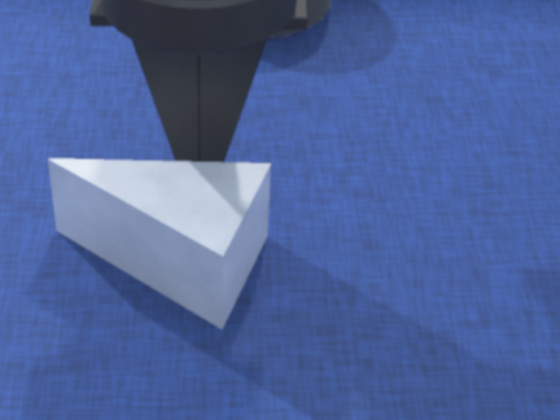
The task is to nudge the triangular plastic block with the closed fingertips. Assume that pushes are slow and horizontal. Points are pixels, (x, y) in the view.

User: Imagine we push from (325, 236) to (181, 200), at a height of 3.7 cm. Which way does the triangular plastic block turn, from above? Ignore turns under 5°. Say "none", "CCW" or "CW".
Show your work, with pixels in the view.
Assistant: In the view, it goes mostly left.
The center of mass is at (179, 228). Projected to the push's height, it's at (179, 200).
The push's line passes through the center of mass.
Pushing left, through the center of mass, slides it with almost no turn.
Answer: none
